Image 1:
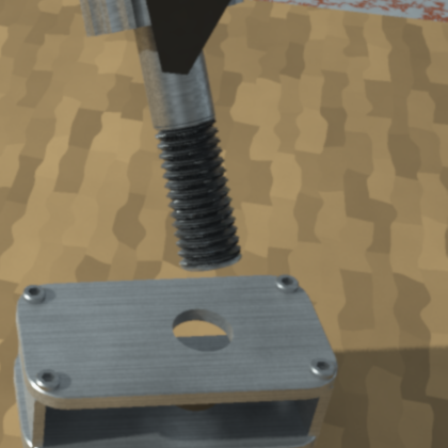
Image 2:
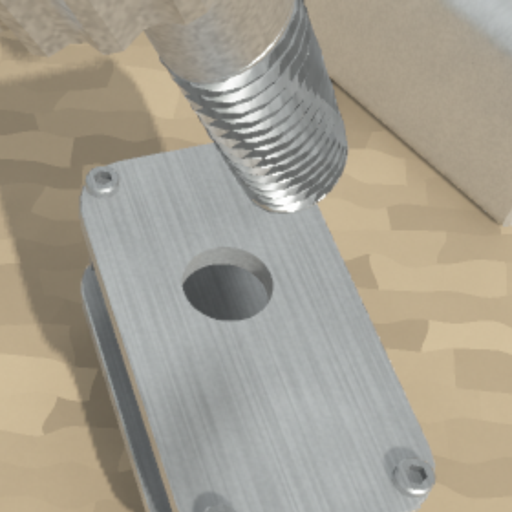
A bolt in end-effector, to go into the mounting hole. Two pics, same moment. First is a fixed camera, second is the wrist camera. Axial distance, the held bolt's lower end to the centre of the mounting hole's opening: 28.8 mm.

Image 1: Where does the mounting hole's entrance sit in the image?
[202, 329]
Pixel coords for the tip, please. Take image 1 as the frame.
[211, 262]
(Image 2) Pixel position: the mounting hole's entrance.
[227, 283]
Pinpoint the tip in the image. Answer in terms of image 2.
[293, 162]
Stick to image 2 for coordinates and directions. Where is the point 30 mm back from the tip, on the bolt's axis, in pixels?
[239, 45]
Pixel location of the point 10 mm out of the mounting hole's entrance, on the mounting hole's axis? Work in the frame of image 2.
[236, 244]
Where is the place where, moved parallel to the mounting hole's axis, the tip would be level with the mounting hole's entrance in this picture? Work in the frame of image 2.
[256, 290]
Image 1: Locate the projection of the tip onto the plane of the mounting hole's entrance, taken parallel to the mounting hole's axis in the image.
[196, 342]
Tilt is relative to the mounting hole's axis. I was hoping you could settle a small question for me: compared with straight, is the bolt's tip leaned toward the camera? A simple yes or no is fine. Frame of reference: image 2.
No
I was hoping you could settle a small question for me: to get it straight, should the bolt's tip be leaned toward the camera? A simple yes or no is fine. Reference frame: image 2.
Yes
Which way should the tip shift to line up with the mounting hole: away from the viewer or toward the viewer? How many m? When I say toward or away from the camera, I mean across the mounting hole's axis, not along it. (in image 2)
0.0000 m
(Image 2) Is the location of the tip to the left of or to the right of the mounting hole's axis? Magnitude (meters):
Right, 0.0053 m
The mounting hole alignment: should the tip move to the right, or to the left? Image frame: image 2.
Left
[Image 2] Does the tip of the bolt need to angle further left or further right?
Further left
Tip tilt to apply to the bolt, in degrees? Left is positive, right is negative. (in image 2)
+19.2°
